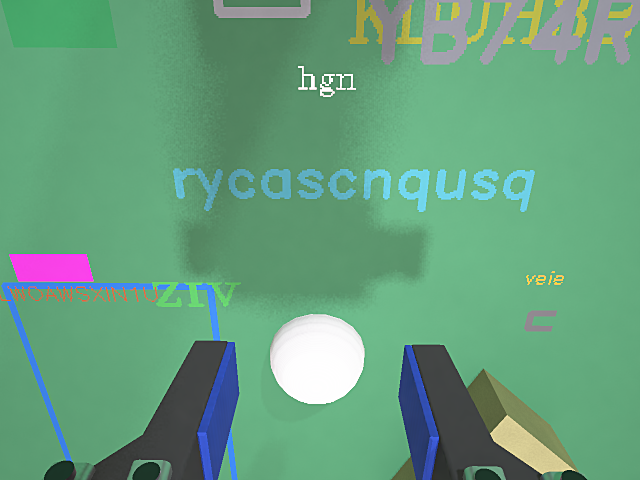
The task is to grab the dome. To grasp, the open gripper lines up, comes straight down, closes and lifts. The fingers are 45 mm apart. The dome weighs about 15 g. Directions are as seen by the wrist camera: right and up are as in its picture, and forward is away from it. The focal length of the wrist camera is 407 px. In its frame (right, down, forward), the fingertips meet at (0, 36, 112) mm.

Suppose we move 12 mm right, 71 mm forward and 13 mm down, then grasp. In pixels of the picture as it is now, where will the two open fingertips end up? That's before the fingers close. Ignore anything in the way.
(297, 347) and (397, 349)

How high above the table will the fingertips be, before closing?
10 mm

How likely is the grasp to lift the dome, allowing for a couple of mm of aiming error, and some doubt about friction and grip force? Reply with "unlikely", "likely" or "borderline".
unlikely
